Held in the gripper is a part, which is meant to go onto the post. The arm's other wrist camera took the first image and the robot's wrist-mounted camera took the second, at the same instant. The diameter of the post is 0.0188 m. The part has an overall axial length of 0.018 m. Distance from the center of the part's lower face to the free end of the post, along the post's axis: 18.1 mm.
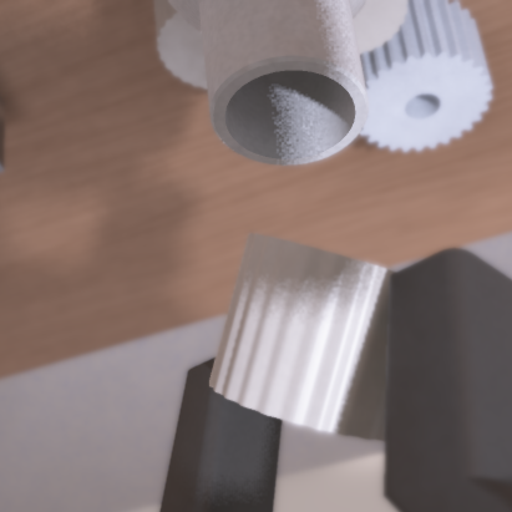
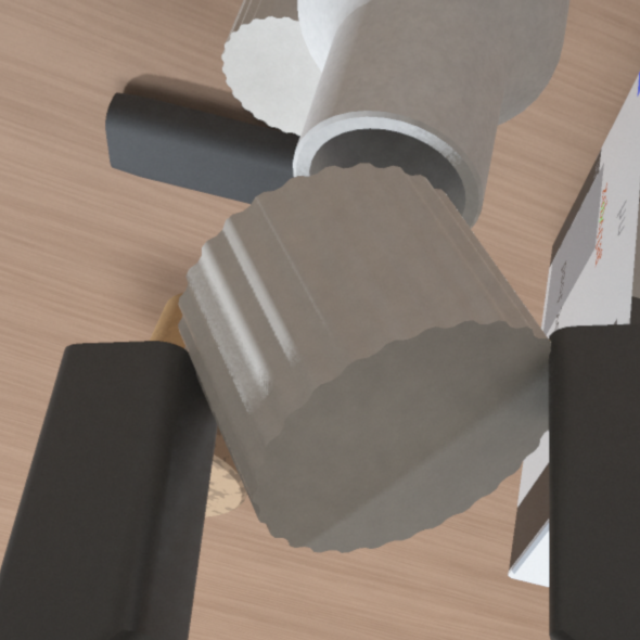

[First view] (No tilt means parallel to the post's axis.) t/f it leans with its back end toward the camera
false
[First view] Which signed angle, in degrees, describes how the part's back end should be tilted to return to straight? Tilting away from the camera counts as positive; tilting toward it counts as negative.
-25.4°
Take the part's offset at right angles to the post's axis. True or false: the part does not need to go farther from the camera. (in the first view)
True
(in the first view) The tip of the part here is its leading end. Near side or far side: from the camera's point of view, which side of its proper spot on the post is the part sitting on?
Far side
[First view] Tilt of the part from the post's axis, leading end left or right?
Right
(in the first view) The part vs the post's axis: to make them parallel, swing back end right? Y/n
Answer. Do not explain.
Yes
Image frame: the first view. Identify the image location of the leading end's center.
(354, 264)
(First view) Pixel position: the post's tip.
(291, 118)
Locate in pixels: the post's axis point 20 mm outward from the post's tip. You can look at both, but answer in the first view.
(312, 267)
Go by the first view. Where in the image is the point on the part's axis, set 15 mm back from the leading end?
(320, 387)
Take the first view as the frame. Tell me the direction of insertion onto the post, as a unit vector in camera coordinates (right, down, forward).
[-0.17, -0.93, 0.32]
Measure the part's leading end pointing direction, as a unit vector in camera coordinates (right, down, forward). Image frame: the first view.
[0.28, -0.96, -0.08]
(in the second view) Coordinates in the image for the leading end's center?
(328, 290)
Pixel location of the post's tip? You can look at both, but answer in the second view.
(387, 190)
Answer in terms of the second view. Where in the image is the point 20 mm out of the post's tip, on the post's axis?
(344, 354)
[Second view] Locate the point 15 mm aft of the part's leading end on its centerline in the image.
(402, 421)
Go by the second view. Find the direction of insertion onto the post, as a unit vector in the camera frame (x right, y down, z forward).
[0.14, -0.83, 0.54]
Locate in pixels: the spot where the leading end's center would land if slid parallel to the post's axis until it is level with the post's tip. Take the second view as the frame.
(371, 139)
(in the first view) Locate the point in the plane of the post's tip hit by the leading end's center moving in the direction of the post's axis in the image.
(332, 136)
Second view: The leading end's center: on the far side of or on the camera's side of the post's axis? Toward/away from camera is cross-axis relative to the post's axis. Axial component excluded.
Camera's side
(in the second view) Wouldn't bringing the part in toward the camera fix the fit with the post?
No
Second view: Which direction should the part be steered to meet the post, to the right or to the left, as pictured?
It should be steered to the right.
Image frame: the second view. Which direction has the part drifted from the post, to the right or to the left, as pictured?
It has drifted to the left.
